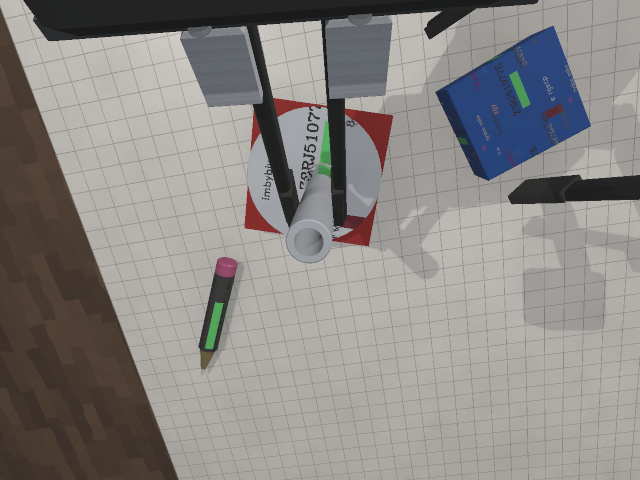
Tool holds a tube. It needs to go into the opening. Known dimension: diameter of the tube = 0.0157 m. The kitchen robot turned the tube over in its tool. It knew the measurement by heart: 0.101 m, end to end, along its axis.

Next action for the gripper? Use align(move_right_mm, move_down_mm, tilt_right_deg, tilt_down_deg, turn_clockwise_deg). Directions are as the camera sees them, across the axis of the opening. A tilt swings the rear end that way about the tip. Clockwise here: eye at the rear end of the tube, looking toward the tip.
align(0.0, -0.8, 0, 0, 0)
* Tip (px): (320,187)
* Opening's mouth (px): (320,183)
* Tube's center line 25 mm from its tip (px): (318,196)
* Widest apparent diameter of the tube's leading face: 27 px
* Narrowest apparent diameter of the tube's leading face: 26 px
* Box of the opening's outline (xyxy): [305, 168, 336, 198]
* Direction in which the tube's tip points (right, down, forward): [0.04, -0.31, 0.95]
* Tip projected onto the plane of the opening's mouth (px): (321,184)
